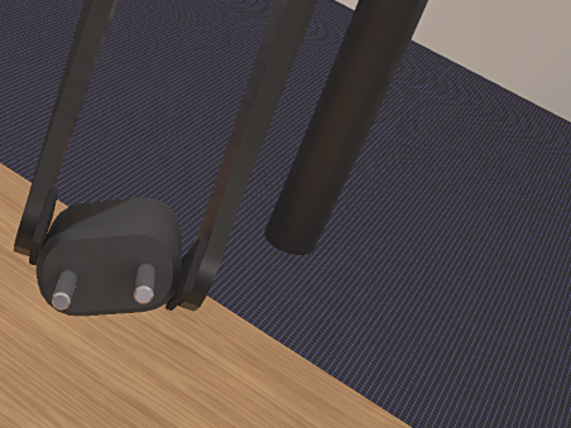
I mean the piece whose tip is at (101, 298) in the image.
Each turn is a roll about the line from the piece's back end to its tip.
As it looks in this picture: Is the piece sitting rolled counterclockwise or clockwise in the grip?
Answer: counterclockwise

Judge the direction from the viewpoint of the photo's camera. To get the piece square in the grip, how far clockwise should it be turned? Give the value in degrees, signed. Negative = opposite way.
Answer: 24.3

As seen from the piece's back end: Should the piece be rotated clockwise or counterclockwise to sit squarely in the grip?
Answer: counterclockwise
